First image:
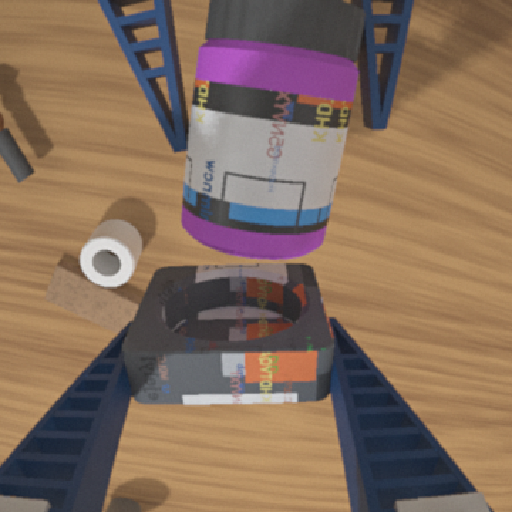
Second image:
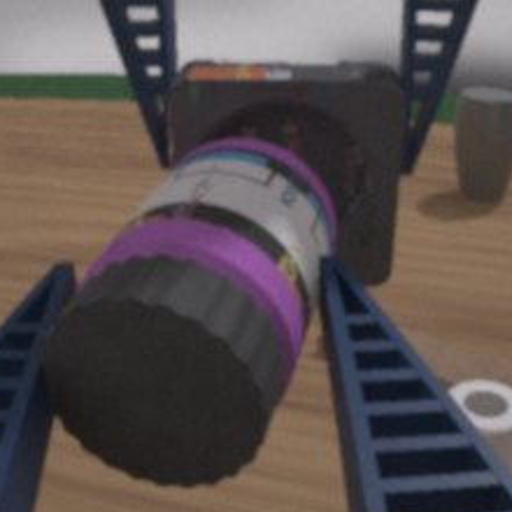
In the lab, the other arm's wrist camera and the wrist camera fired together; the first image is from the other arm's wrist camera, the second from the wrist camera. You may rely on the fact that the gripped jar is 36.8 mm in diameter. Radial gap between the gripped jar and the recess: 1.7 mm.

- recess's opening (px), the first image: [231, 299]
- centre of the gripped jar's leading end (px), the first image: [251, 233]
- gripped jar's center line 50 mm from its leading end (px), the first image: [282, 37]
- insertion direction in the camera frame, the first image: [0.01, 0.84, 0.54]
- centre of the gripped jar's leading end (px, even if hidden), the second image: [248, 219]
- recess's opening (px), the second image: [283, 189]
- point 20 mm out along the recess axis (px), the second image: [279, 231]
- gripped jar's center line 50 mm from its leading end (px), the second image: [168, 364]
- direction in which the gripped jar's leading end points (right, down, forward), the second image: [0.26, -0.50, 0.82]
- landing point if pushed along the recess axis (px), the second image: [256, 177]
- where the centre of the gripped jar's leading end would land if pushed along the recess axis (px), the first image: [253, 304]
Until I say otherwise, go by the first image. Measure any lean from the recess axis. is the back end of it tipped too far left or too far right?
right
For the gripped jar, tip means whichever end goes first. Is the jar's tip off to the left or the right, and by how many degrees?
The left, 9°
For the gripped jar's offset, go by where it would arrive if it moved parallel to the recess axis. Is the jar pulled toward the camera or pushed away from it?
pulled
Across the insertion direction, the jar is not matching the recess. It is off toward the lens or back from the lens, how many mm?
Toward the lens, 3 mm.
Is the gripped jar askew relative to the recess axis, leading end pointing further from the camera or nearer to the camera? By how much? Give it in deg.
further, 2°
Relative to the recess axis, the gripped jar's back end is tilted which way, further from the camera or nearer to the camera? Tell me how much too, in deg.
nearer, 2°
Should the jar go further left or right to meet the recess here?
left
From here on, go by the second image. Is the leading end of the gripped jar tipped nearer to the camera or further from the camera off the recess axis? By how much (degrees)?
0°
